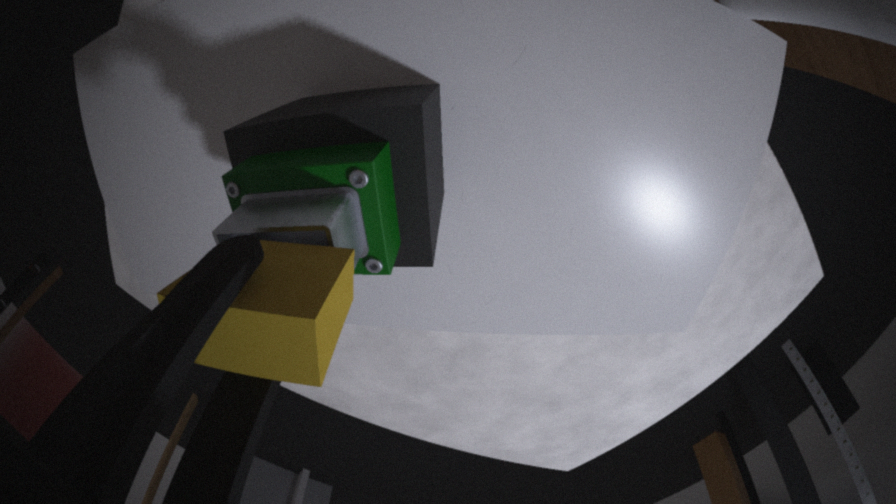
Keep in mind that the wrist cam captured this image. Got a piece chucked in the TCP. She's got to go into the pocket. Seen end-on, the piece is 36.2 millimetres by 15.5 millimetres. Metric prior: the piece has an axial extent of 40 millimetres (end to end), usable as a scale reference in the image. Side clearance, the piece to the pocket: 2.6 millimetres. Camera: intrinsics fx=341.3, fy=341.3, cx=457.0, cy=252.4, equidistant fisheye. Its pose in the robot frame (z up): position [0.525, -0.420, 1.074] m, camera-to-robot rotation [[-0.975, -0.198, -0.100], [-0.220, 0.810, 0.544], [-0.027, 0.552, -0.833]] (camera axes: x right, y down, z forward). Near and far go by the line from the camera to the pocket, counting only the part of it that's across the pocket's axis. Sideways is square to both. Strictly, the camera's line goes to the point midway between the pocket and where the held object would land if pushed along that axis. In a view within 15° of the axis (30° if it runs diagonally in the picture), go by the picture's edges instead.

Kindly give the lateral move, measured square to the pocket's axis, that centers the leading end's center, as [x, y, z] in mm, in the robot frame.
[9.6, 3.2, 0.0]
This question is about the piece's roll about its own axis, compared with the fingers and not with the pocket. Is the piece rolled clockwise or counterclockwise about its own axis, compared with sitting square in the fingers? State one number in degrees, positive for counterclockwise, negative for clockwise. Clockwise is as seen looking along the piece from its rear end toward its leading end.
-11
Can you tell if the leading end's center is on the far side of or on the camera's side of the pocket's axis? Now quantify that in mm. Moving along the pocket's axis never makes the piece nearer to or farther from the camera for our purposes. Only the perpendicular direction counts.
camera's side, 7.8 mm
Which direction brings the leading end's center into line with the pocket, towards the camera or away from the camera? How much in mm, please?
away, 7.8 mm
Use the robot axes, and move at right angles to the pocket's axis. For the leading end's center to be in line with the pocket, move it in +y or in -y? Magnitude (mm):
+y, 3.2 mm
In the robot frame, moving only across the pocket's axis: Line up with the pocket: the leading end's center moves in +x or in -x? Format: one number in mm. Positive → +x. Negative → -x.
9.6
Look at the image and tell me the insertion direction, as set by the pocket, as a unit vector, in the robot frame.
[0.00, 0.00, -1.00]
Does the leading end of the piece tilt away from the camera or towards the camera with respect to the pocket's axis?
away
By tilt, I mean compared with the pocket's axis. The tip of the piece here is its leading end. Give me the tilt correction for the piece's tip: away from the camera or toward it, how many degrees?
Toward the camera, 16°
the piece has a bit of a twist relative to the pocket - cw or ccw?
cw
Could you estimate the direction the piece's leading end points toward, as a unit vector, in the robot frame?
[0.07, 0.28, -0.96]
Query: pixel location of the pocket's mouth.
[274, 260]
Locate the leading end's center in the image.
[294, 268]
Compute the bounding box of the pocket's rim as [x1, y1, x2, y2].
[215, 230, 340, 288]
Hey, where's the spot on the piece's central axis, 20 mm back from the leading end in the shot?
[268, 298]
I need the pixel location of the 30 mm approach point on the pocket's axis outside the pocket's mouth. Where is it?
[227, 328]
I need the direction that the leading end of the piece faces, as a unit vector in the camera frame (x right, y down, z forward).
[-0.11, -0.31, 0.94]
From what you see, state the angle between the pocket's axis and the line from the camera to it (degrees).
46°
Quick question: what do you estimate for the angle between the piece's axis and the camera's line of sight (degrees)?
29°
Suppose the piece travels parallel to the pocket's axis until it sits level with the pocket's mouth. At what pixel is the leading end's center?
[300, 259]
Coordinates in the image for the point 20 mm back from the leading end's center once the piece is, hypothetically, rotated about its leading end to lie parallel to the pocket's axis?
[265, 315]
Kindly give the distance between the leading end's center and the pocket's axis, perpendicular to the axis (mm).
10.1 mm
